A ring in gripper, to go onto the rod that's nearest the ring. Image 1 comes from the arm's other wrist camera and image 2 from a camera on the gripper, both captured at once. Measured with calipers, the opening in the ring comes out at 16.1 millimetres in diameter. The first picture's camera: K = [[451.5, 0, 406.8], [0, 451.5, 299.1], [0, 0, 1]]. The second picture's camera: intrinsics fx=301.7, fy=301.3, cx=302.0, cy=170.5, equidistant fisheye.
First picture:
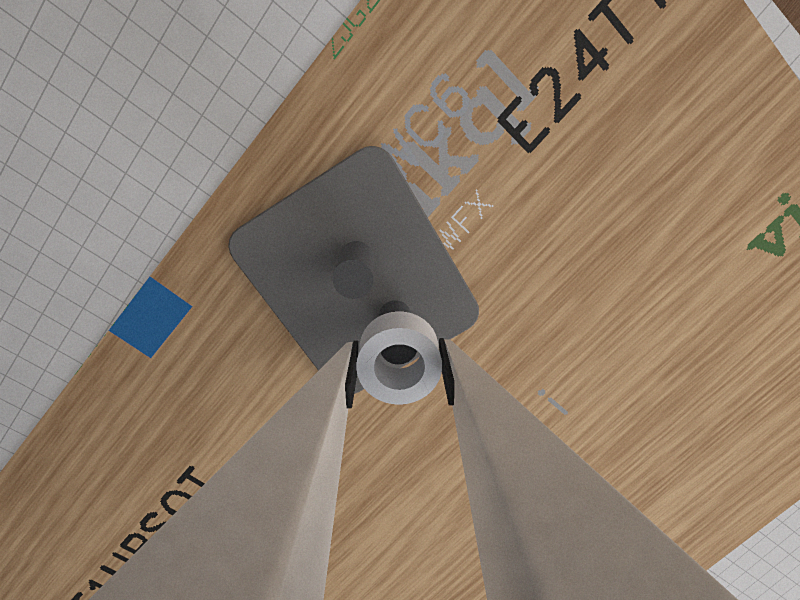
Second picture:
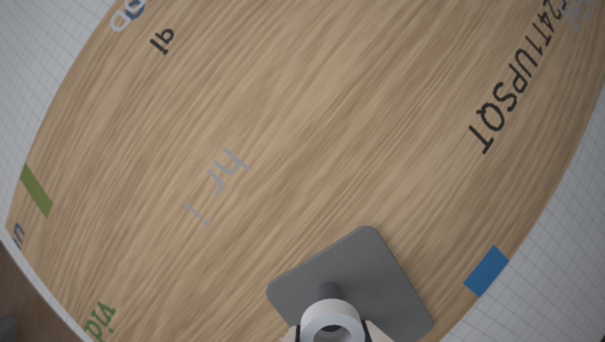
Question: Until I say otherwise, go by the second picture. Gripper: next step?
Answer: Swing the ring's back end 2° left, pivoting on its leading end. Then guide it straight on.
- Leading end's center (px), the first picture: (398, 347)
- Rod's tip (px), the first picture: (398, 347)
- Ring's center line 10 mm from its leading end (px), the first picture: (399, 361)
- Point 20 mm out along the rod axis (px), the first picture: (402, 374)
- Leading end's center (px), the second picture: (330, 324)
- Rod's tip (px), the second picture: (330, 320)
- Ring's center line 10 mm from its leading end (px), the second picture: (331, 335)
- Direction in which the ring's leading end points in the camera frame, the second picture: [0.02, -0.02, 1.00]
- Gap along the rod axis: 2.2 mm
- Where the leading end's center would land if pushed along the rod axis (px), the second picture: (330, 321)
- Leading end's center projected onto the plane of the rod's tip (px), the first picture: (398, 345)
